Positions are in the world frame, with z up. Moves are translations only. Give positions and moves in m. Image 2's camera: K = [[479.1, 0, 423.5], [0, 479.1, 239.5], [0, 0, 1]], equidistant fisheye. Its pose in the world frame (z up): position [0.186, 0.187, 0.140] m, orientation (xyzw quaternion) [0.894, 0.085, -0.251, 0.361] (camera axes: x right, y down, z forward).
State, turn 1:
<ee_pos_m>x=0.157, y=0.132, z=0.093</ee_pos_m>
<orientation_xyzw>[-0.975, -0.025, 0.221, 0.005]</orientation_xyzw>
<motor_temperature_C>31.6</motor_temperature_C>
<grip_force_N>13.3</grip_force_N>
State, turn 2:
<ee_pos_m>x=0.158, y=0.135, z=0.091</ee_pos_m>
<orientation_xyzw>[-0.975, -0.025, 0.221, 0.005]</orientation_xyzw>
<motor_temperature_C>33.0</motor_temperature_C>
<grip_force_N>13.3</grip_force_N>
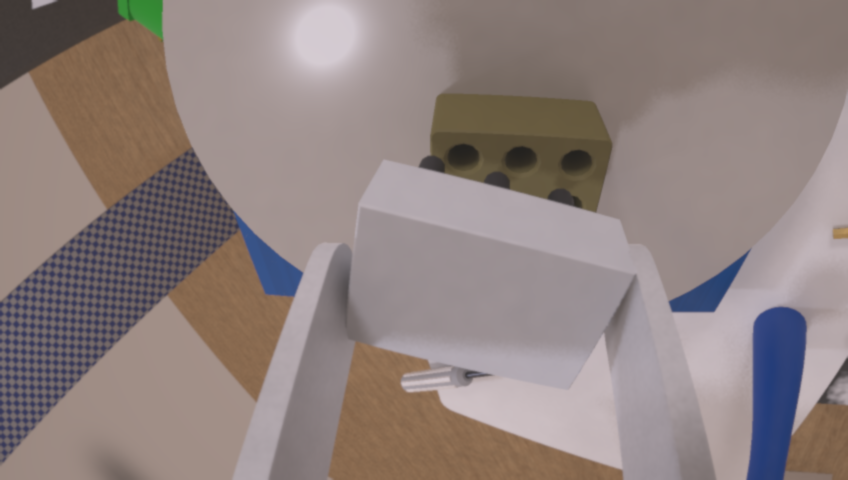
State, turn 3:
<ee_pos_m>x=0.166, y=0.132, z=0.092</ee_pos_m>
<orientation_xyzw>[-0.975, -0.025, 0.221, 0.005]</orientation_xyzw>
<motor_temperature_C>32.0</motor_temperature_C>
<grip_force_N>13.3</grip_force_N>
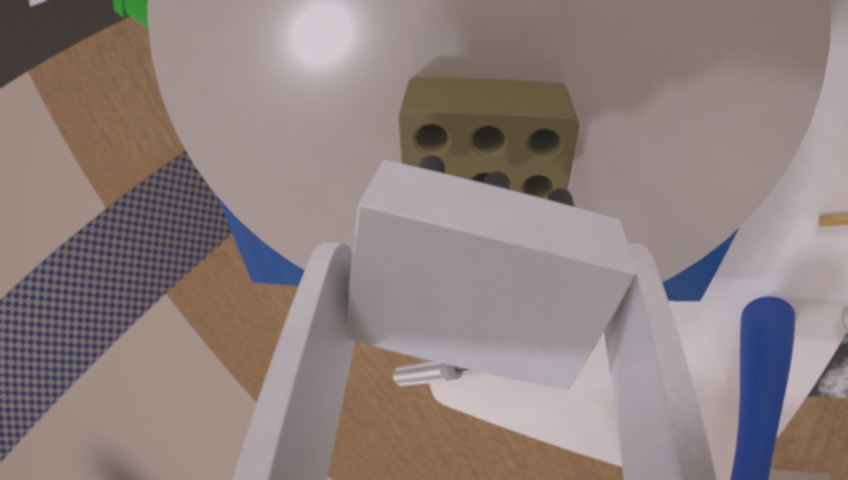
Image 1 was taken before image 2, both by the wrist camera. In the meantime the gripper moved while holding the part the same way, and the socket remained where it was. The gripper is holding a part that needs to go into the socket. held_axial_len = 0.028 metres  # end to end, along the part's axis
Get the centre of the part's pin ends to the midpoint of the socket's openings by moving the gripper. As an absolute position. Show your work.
Now at x=0.166, y=0.132, z=0.092
Move by x=-0.008, y=-0.002, z=-0.016
x: 0.166 - 0.008 = 0.158
y: 0.132 - 0.002 = 0.130
z: 0.092 - 0.016 = 0.076
Answer: x=0.158, y=0.130, z=0.076
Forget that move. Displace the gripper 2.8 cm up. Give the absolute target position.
x=0.166, y=0.132, z=0.120
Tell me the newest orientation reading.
[-0.975, -0.025, 0.221, 0.005]
